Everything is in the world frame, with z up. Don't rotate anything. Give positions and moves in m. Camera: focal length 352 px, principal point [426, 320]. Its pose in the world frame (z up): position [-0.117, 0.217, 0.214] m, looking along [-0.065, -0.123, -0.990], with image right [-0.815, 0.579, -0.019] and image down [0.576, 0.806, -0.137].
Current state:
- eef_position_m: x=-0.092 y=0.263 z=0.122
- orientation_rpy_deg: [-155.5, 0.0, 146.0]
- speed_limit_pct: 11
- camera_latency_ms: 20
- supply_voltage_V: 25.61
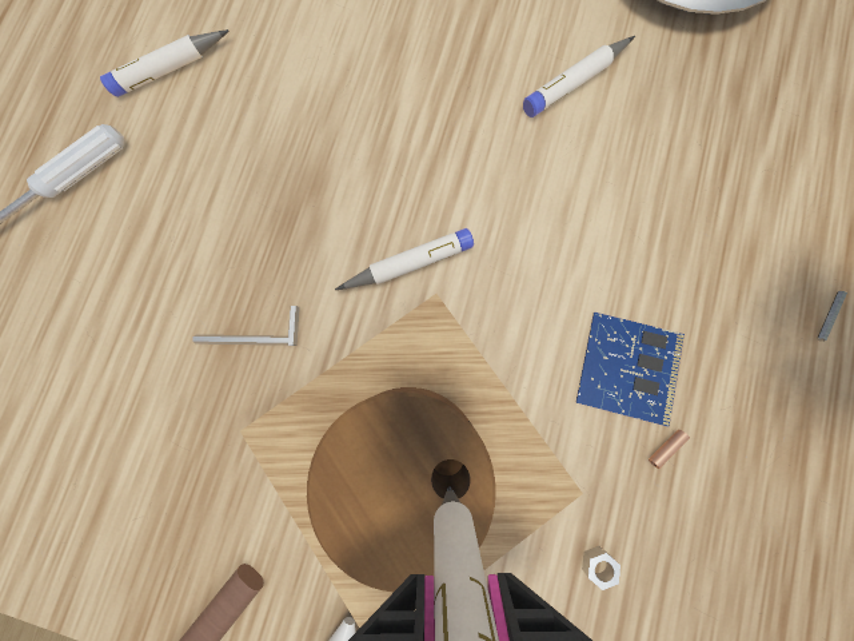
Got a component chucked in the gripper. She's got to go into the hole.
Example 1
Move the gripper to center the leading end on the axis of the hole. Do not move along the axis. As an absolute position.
x=-0.093 y=0.263 z=0.122
